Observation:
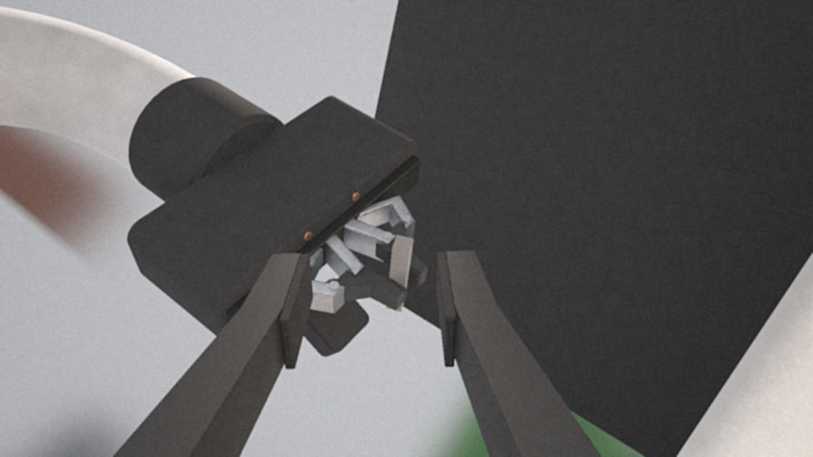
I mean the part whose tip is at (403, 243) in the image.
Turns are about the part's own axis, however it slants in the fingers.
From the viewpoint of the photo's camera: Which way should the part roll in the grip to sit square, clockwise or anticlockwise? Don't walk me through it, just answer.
Clockwise
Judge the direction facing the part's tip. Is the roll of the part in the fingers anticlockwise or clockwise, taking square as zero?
Anticlockwise
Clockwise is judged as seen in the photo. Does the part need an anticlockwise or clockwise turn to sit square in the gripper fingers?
Clockwise
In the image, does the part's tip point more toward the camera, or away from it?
Toward
